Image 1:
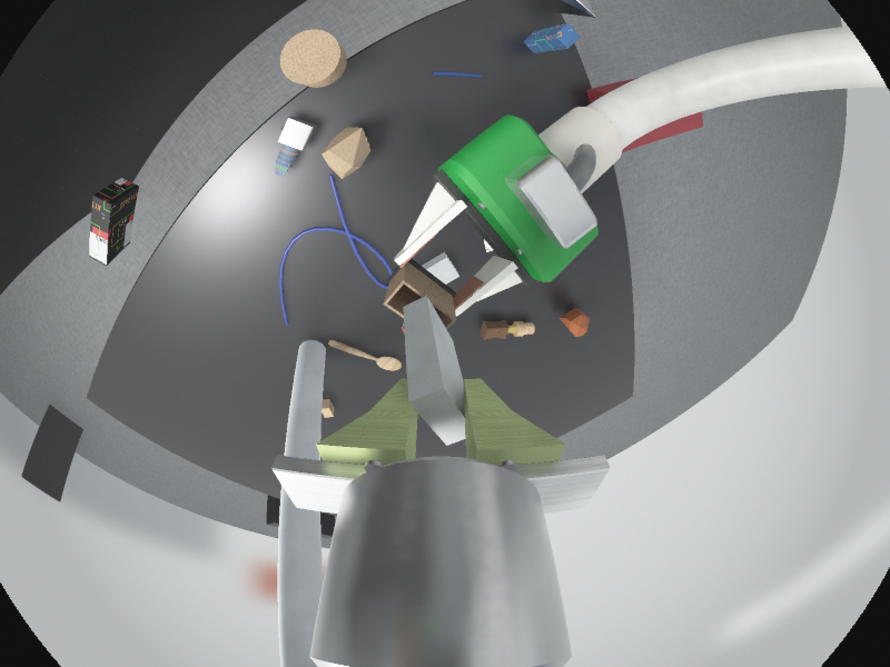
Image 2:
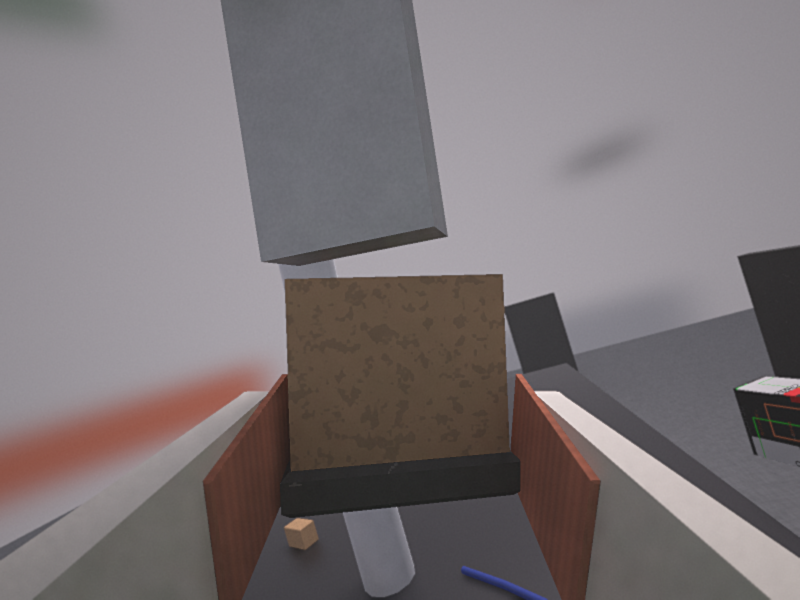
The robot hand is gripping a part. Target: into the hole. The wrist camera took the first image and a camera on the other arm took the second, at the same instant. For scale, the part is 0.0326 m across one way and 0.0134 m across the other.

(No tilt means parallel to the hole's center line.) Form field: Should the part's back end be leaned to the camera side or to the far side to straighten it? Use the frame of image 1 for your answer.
The back end should be leaned 4° to the camera side.

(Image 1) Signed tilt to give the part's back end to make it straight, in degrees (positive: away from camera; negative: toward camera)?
-4°

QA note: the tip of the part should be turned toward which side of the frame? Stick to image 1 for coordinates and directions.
Right

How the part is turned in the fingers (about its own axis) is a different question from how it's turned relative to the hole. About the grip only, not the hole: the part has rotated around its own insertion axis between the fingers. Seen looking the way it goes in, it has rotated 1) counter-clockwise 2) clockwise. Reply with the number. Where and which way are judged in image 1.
1

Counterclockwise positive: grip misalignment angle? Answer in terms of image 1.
+25°

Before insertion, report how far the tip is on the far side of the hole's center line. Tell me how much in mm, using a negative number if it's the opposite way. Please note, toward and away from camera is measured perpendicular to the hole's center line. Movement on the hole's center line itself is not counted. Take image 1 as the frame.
4.1

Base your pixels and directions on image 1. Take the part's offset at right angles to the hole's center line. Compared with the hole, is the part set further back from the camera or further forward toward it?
Further back

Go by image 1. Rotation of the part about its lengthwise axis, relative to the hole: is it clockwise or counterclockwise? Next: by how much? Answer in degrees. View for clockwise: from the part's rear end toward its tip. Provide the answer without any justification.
24 deg clockwise
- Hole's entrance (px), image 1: (420, 312)
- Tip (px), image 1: (429, 324)
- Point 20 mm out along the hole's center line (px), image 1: (419, 331)
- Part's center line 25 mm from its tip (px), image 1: (434, 354)
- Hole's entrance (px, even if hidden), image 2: (391, 280)
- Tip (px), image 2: (356, 249)
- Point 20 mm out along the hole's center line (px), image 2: (387, 175)
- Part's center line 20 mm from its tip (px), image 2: (340, 143)
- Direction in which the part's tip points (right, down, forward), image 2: [0.15, 0.99, 0.01]
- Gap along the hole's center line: 6.1 mm
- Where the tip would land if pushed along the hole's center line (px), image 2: (358, 281)
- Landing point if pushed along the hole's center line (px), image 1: (429, 318)
